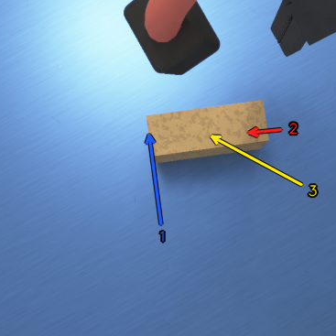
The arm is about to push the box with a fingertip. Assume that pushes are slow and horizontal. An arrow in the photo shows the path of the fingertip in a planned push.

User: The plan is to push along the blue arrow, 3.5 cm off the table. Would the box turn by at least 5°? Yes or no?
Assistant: Yes
